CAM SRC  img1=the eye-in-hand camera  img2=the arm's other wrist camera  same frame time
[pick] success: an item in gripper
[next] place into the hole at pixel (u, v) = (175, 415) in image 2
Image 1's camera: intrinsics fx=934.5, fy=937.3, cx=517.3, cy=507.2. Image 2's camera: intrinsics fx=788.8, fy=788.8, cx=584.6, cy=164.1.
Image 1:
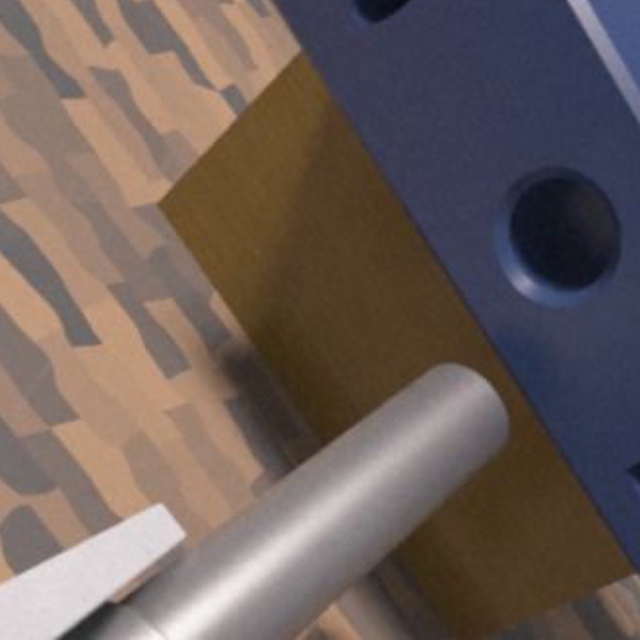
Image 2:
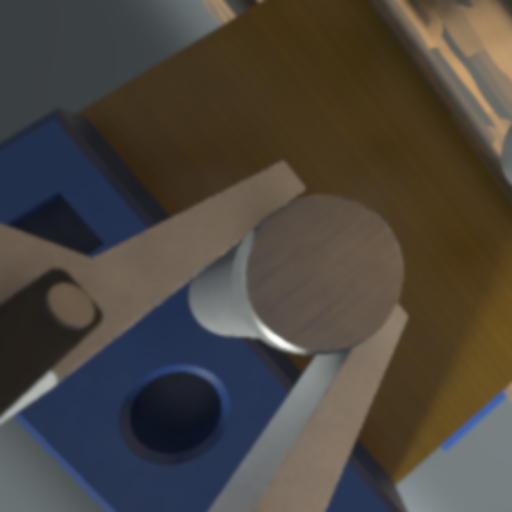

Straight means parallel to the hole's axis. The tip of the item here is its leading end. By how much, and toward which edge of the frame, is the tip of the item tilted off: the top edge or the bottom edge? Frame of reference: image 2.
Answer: 10° toward the bottom edge
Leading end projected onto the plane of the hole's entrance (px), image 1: [489, 392]

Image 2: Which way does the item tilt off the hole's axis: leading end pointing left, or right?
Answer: Left
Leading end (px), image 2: [235, 292]
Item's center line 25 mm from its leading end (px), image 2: [255, 288]
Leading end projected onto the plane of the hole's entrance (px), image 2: [236, 285]
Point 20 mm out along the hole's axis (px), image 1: [509, 263]
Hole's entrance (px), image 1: [556, 239]
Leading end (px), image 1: [463, 412]
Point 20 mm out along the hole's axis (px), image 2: [168, 442]

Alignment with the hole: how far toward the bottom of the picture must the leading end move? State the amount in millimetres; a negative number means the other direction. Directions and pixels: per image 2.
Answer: 30

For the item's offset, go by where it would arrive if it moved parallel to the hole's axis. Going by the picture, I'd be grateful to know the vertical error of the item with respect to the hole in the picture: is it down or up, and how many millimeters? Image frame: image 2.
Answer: Up, 30 mm
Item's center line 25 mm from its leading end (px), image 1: [377, 483]

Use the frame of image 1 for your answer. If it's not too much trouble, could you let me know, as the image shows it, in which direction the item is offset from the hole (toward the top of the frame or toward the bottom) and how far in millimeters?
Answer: Toward the bottom of the frame, 30 mm

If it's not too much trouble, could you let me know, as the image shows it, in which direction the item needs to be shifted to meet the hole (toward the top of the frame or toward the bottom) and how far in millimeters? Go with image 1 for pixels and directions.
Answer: Toward the top of the frame, 30 mm
